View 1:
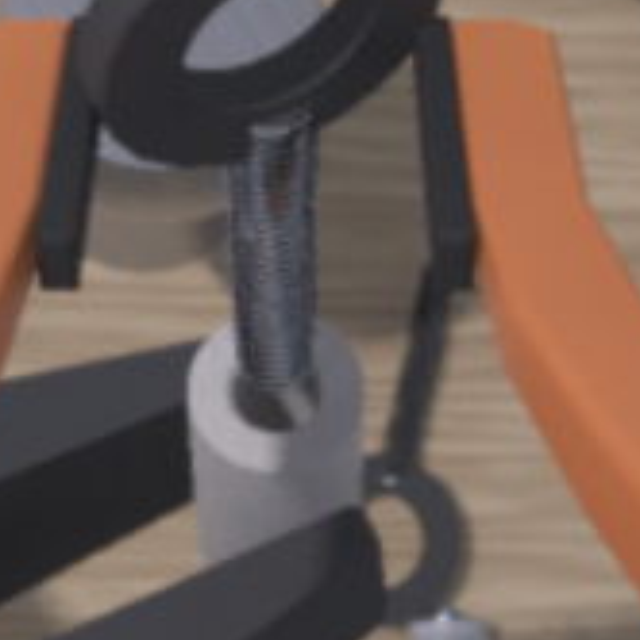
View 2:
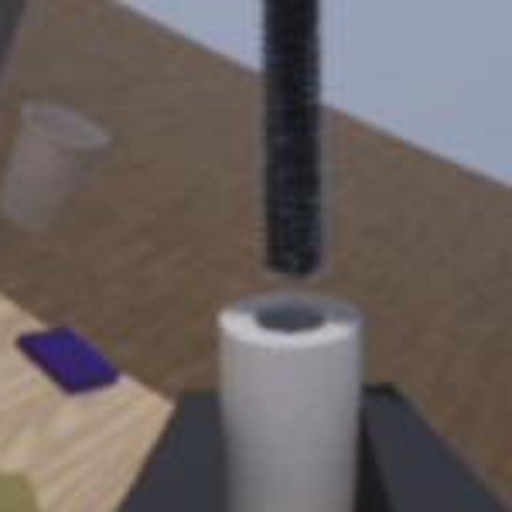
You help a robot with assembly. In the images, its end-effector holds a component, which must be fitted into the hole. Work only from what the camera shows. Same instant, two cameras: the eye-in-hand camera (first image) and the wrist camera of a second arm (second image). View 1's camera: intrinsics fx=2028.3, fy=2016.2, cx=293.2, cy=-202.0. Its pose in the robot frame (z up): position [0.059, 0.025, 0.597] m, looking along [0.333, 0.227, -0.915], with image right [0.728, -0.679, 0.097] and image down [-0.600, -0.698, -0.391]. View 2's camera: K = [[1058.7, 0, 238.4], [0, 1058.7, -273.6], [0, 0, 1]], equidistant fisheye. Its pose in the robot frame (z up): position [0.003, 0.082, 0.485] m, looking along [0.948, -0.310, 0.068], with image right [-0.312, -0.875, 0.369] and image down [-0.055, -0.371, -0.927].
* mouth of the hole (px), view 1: [276, 388]
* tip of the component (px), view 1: [275, 354]
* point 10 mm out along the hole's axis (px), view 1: [275, 318]
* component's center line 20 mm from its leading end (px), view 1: [272, 200]
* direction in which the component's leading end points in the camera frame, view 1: [0.00, 0.70, 0.71]
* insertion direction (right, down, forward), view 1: [0.00, 0.70, 0.71]
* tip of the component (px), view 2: [291, 269]
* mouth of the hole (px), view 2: [290, 317]
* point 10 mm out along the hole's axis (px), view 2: [291, 221]
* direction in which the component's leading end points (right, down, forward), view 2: [0.01, 0.99, -0.13]
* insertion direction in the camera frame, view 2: [0.01, 0.99, -0.14]
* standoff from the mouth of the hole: 5.1 mm
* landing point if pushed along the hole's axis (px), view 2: [290, 317]
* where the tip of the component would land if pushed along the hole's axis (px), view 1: [275, 388]
